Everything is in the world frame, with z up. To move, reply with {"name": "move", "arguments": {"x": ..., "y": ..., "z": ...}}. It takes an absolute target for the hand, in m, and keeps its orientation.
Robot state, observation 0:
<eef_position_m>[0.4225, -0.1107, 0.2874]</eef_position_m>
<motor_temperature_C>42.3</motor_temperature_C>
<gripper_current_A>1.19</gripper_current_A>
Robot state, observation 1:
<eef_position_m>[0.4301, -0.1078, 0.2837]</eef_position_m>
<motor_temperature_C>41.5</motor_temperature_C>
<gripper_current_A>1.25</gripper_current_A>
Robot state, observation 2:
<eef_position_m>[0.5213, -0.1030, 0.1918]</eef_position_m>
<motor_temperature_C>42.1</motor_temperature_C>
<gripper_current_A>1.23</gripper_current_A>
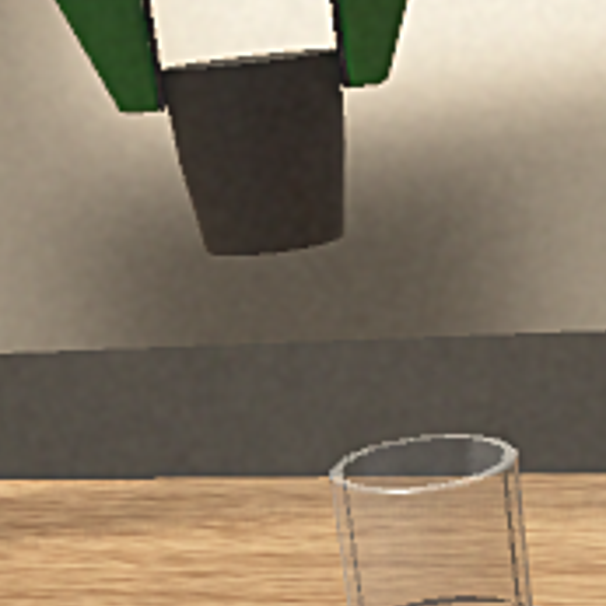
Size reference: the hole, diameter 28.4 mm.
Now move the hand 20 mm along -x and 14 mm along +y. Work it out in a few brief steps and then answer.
Now at [0.5213, -0.1030, 0.1918]
Move by [-0.0200, 0.0140, 0.0000]
x: 0.5213 - 0.0200 = 0.5013
y: -0.1030 + 0.0140 = -0.0890
z: 0.1918 + 0.0000 = 0.1918
Answer: {"name": "move", "arguments": {"x": 0.5013, "y": -0.0890, "z": 0.1918}}
